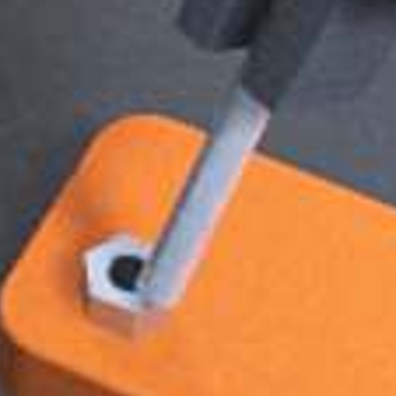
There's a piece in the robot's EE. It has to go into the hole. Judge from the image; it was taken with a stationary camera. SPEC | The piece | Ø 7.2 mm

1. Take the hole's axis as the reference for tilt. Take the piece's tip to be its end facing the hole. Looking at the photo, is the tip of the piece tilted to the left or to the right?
To the left.

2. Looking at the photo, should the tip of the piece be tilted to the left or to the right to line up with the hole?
To the right.

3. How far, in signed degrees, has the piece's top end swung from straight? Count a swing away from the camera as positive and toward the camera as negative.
+15°

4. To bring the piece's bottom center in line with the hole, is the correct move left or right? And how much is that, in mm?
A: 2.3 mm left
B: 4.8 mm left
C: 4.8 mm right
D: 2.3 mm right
B

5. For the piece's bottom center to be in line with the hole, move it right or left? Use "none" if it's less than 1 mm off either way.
left

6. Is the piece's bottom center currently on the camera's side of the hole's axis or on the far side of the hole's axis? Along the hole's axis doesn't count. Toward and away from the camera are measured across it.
camera's side
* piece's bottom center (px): [157, 291]
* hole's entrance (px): [130, 272]
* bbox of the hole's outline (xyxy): [107, 254, 153, 291]
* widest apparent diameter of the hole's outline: 46 px
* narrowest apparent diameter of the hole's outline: 36 px
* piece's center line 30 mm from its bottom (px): [230, 141]
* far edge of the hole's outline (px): [132, 255]
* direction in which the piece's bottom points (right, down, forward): [-0.35, 0.87, 0.35]
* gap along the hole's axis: 1.5 mm
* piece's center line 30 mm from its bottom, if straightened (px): [177, 161]
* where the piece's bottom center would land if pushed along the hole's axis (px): [156, 297]
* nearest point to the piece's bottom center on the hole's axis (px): [131, 266]
